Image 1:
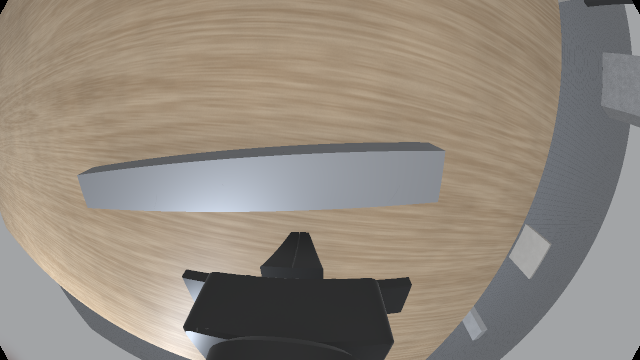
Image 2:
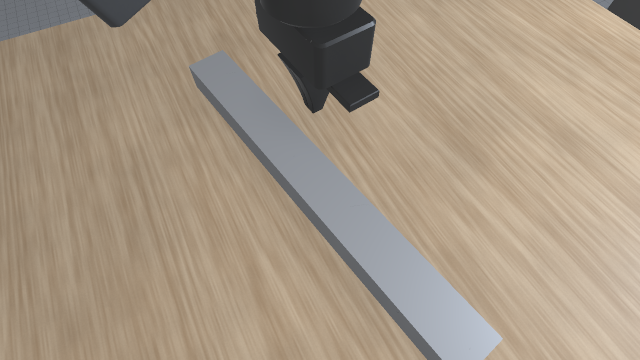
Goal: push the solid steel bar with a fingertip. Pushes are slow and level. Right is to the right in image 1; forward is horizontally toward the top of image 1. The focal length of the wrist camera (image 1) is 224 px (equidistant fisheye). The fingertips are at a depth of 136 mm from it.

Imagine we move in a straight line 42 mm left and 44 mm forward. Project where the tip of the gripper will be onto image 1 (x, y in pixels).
[225, 170]

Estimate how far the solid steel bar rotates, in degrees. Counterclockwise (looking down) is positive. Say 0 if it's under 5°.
9

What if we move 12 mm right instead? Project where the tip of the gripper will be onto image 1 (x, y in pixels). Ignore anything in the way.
[319, 237]

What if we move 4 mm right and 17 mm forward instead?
[304, 213]

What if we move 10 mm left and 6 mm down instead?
[285, 231]

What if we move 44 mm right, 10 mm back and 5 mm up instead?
[369, 253]

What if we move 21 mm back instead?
[301, 261]

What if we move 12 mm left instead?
[281, 236]
